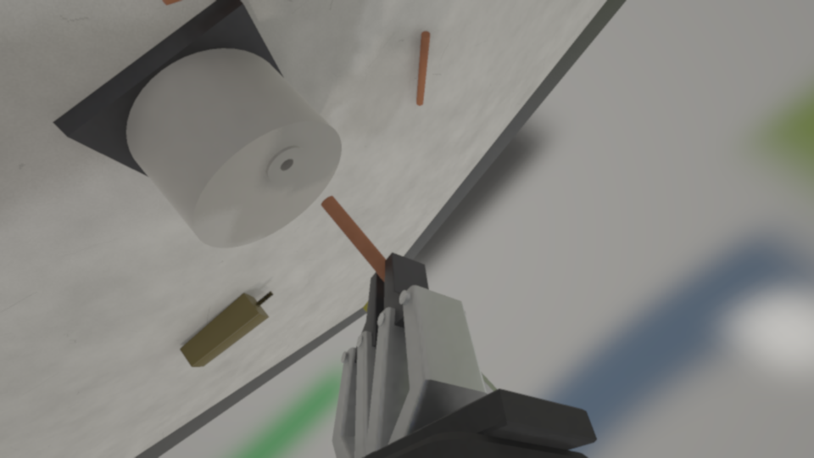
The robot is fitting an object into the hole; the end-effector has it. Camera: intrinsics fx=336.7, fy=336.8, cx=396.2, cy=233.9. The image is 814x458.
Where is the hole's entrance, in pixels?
(287, 164)

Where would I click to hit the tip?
(327, 200)

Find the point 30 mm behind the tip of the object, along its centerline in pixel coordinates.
(369, 251)

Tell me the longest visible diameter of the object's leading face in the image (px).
15 px

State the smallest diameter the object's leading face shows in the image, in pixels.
6 px

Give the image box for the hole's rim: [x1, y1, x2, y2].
[280, 158, 293, 170]

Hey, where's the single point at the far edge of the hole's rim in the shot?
(289, 167)

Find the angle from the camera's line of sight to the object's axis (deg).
69 degrees

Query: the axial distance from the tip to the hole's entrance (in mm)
26.9 mm

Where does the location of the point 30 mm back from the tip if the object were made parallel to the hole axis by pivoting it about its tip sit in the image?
(372, 249)

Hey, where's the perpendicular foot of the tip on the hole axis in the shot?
(324, 205)

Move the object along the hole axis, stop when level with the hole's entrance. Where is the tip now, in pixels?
(289, 160)

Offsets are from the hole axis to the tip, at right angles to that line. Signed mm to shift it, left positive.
2.2 mm

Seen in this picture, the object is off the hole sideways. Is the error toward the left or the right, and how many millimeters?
Toward the right, 2.2 mm

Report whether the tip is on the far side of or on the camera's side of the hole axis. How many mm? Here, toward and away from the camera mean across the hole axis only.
camera's side, 1.5 mm

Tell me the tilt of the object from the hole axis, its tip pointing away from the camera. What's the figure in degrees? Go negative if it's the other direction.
-1

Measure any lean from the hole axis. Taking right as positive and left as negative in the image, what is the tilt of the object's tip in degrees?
3°

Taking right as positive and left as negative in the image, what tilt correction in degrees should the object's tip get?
-3°
